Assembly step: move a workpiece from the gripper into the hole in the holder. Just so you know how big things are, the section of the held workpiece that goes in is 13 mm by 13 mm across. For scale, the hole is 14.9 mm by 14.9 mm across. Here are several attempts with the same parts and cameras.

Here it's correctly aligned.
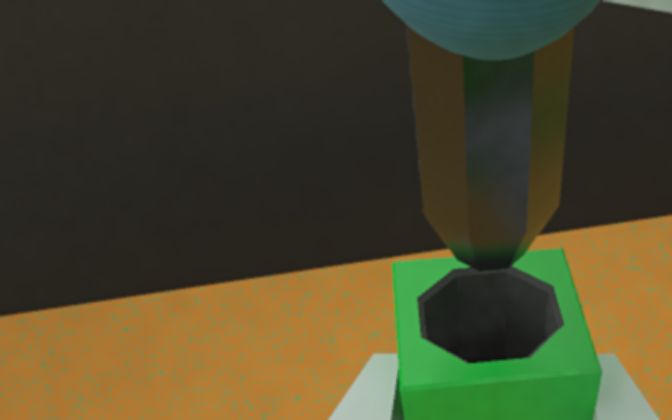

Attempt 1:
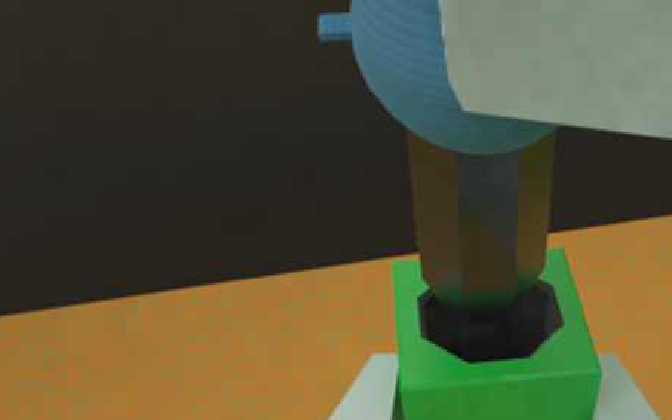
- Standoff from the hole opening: 0.1 cm

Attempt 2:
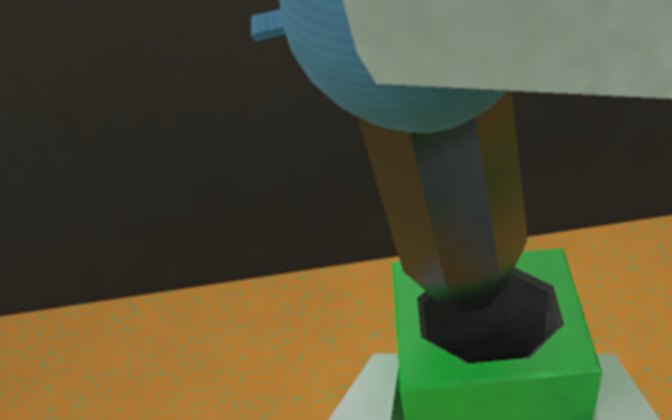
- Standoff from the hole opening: 0.3 cm

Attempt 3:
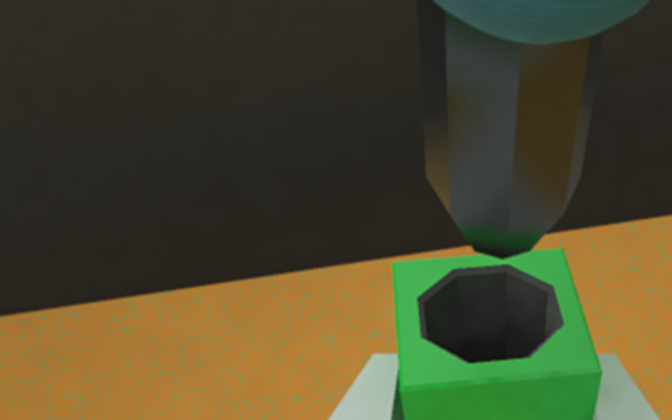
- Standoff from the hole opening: 1.2 cm

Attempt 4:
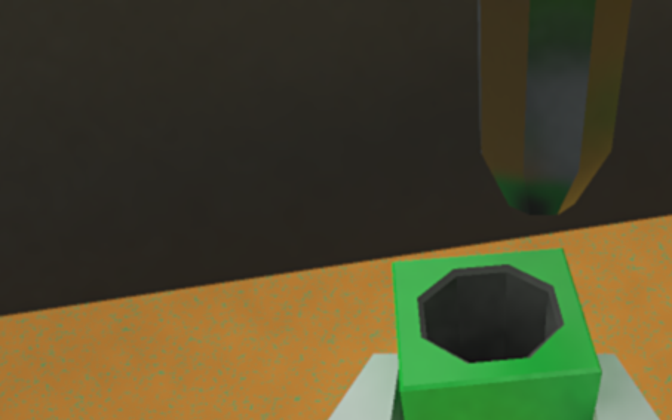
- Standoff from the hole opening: 1.0 cm

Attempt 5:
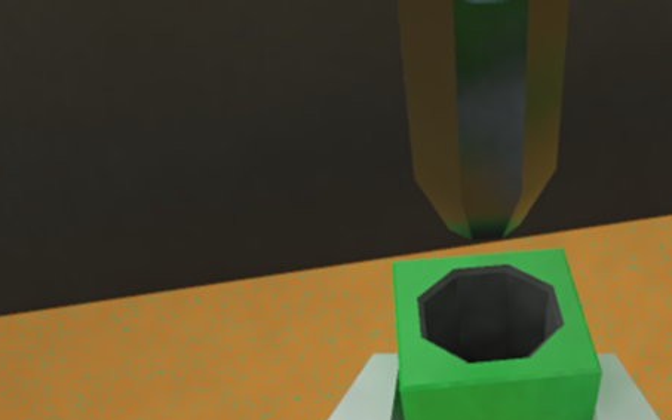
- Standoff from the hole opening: 1.2 cm

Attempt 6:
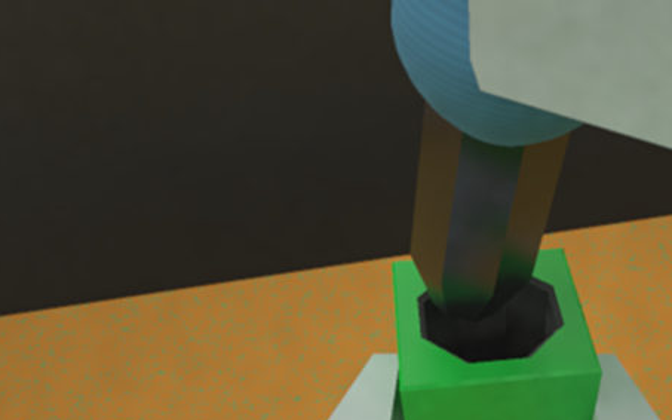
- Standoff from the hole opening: 0.1 cm

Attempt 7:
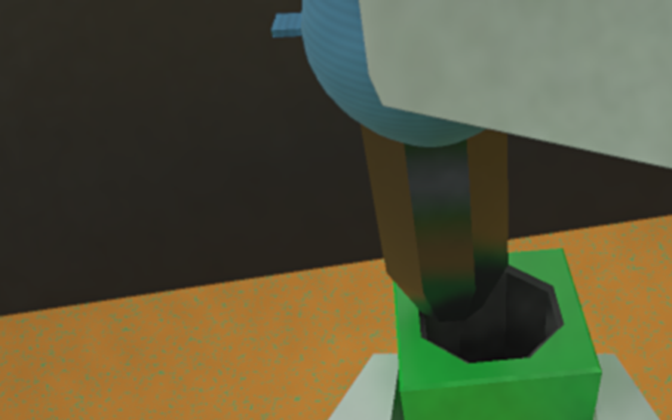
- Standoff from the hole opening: 0.0 cm
